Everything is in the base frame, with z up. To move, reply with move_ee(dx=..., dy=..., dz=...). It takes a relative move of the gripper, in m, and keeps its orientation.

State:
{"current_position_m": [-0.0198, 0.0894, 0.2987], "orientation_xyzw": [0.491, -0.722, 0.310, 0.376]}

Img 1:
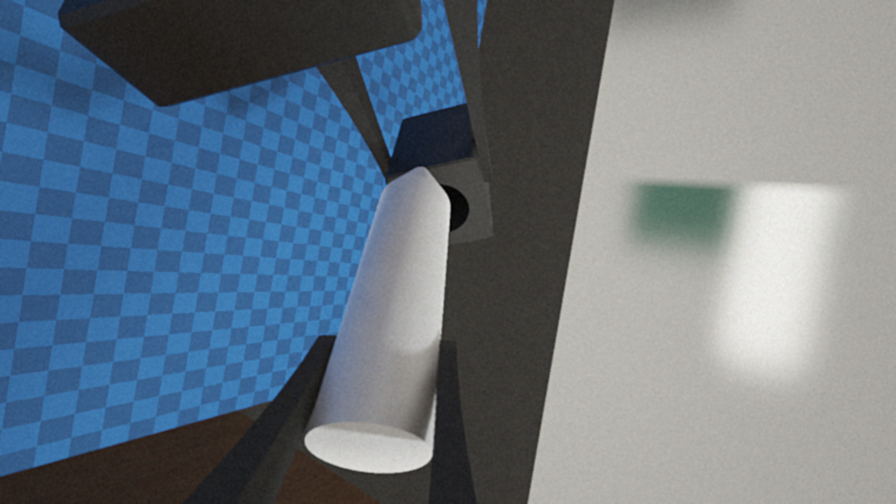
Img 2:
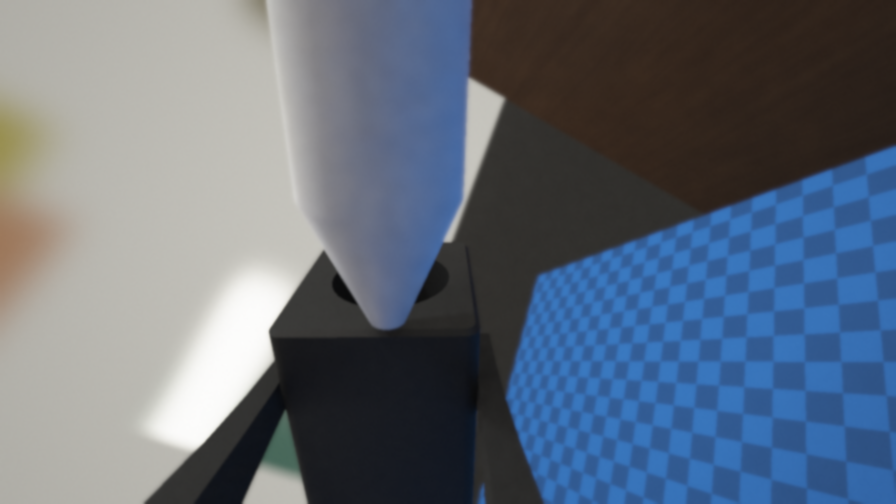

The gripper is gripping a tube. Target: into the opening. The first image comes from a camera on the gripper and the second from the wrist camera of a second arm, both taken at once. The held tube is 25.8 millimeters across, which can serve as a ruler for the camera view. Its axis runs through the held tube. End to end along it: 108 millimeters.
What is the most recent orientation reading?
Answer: [0.491, -0.722, 0.310, 0.376]
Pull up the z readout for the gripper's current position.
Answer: 0.2987
